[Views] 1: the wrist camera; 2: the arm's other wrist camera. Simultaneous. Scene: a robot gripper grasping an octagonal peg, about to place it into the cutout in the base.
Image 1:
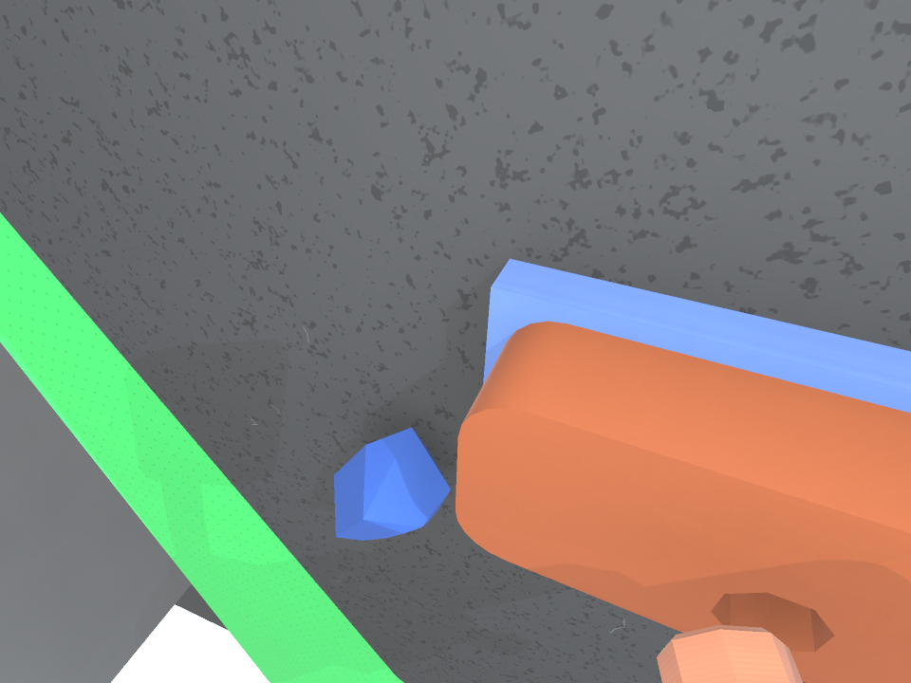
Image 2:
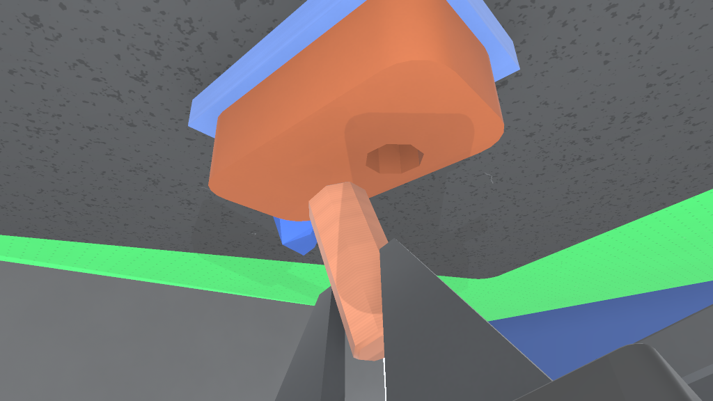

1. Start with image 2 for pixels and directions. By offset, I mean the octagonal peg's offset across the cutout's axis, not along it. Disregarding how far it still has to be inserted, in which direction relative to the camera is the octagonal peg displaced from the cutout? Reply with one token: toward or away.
toward
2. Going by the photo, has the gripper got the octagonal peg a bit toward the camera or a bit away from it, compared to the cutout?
A bit toward the camera, 2.5 mm.
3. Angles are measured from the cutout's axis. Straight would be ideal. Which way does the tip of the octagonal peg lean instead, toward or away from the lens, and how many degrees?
Away from the lens, 13°
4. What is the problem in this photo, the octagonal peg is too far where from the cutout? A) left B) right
A
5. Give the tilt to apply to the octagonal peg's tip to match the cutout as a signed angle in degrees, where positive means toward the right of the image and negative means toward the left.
+17°
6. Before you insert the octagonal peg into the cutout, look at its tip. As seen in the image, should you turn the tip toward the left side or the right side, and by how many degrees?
The right side, 17 degrees
